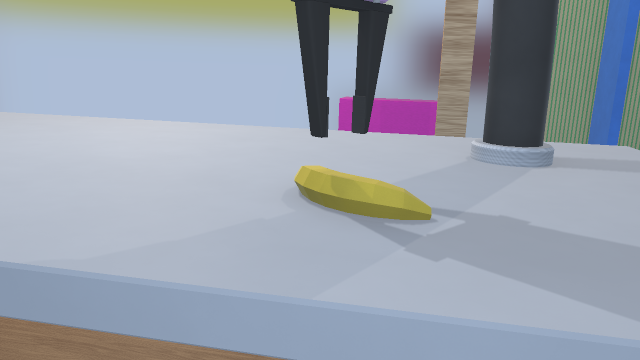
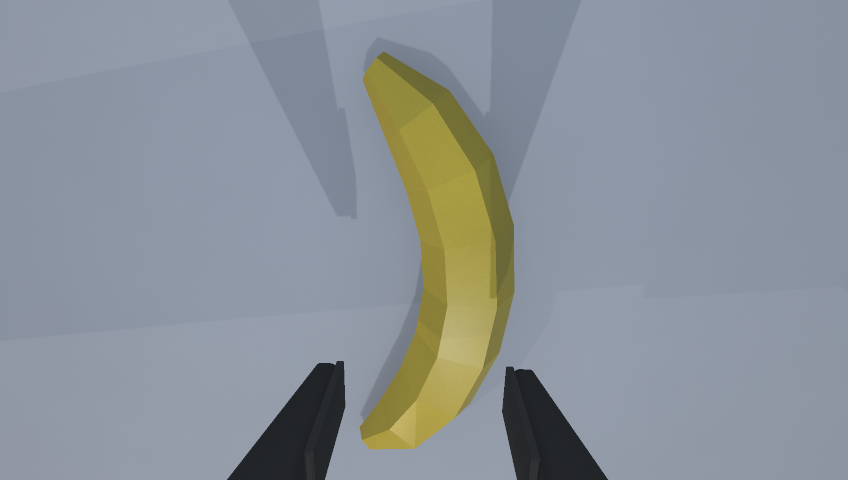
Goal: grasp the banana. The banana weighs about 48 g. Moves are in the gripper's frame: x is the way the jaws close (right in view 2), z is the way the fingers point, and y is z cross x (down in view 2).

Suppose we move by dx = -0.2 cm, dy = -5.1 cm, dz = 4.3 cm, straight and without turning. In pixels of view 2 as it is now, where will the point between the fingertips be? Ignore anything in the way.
(426, 137)

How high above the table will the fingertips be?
0.6 cm

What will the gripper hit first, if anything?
The banana
